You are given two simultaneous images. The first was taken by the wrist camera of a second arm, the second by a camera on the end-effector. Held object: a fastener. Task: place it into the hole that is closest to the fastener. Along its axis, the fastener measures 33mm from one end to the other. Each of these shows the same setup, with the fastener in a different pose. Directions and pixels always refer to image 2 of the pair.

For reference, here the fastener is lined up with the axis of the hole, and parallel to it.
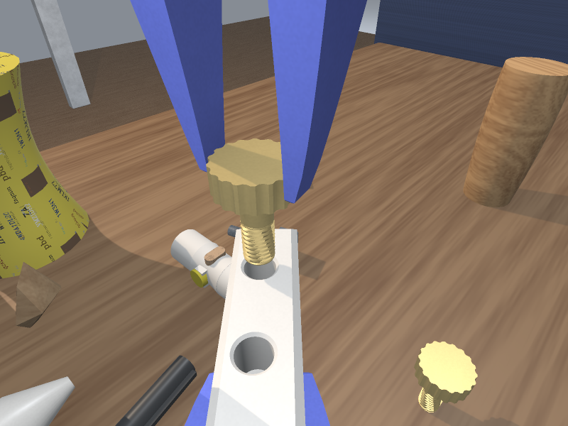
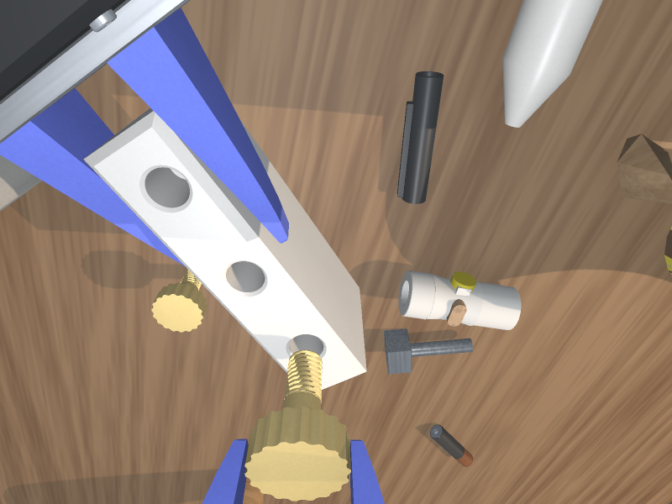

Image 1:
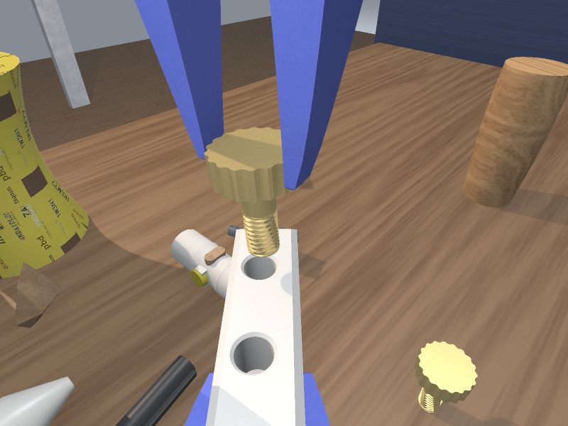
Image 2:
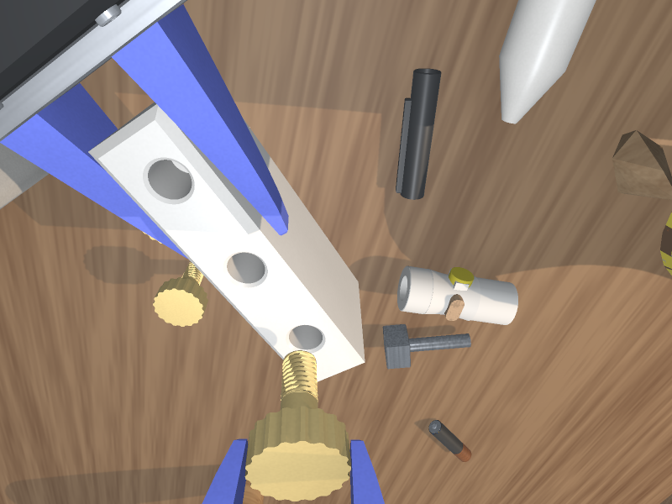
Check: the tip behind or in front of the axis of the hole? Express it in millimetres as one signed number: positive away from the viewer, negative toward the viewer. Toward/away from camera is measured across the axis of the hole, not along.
0.8
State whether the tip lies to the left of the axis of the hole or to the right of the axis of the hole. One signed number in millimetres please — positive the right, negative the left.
-1.3
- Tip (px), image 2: (299, 361)
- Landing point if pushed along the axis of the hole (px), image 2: (301, 341)

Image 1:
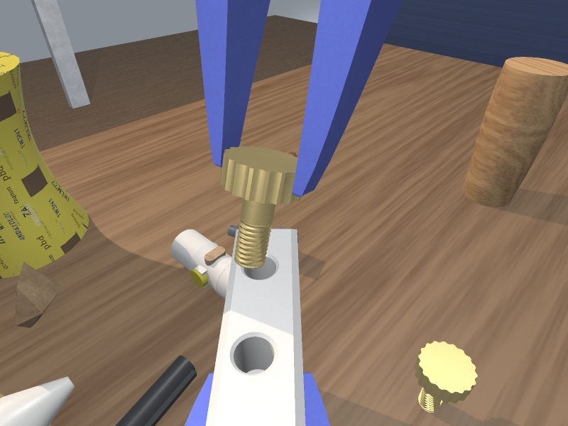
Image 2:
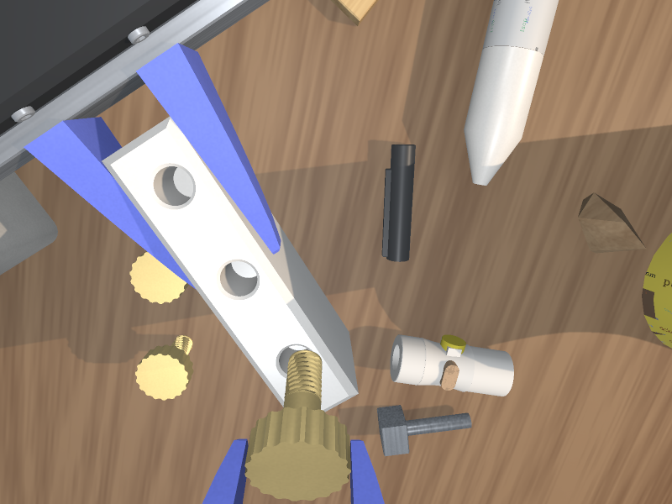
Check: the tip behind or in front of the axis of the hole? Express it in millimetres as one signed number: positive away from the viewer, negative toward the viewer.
-1.9
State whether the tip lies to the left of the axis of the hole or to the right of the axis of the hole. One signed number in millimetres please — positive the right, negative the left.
2.6
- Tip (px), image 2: (305, 361)
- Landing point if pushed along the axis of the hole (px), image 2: (305, 357)

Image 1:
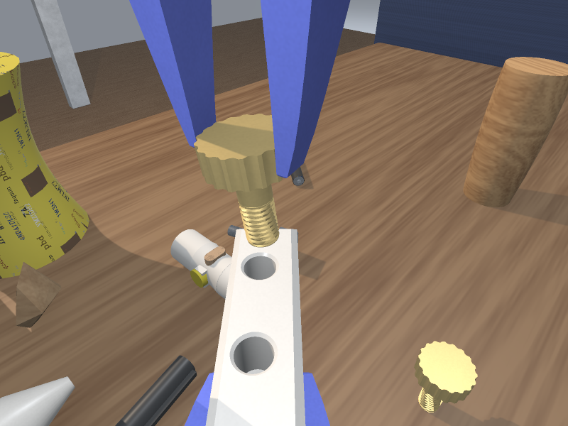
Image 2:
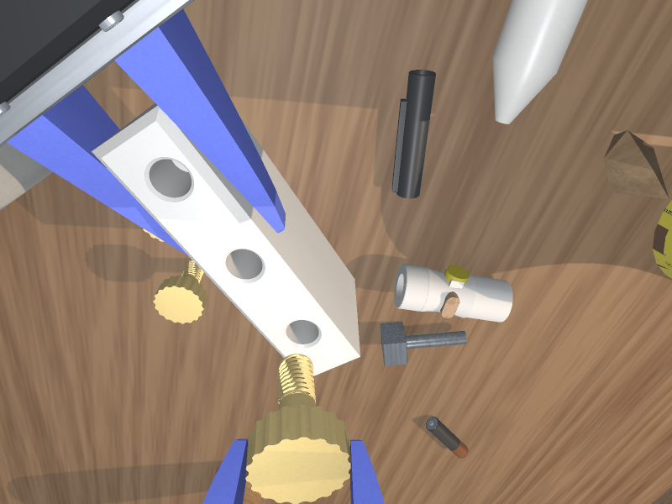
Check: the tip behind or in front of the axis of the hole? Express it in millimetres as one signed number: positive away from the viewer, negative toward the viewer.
1.0
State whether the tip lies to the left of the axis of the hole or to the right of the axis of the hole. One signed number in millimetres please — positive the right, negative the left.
-1.1
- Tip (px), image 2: (296, 365)
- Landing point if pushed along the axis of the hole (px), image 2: (298, 336)

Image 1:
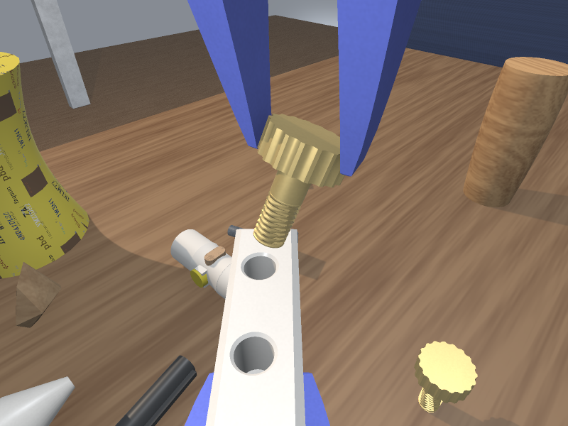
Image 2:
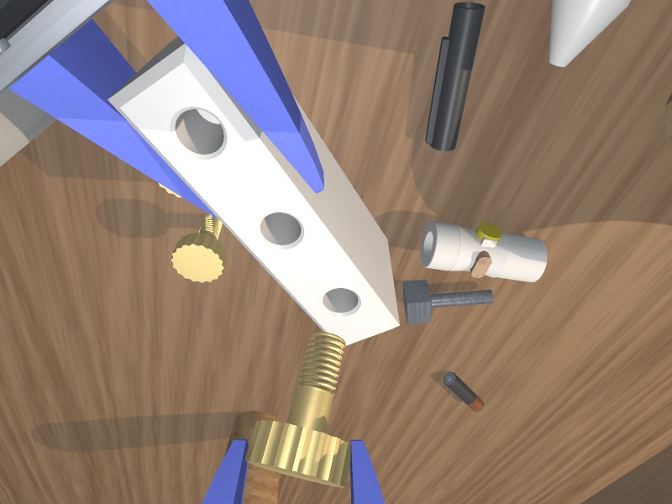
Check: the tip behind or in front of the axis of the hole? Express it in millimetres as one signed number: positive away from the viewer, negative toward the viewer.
0.5
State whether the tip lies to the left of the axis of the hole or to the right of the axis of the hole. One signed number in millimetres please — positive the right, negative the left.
-3.3
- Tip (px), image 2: (328, 338)
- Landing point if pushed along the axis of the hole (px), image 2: (329, 304)

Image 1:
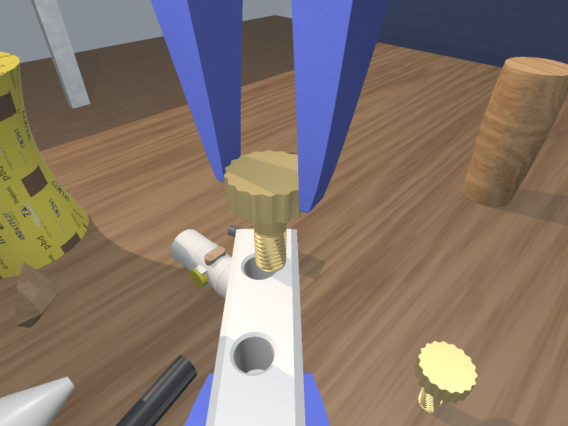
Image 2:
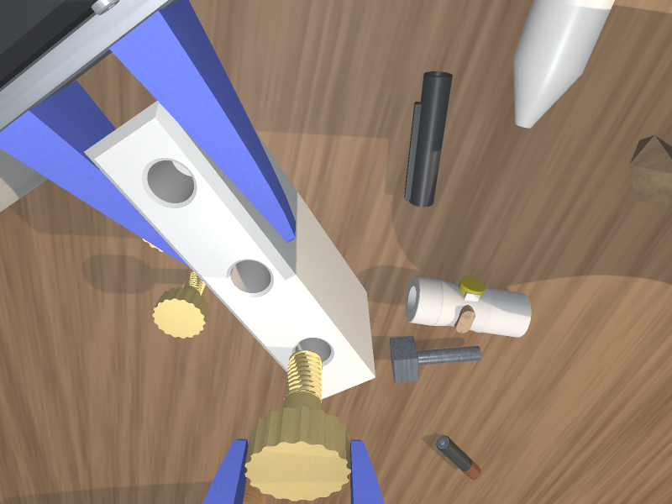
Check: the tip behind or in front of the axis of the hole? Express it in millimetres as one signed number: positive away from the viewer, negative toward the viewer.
3.0
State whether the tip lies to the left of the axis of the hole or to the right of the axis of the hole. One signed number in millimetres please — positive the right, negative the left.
-2.1
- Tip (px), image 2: (305, 361)
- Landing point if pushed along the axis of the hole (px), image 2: (305, 360)
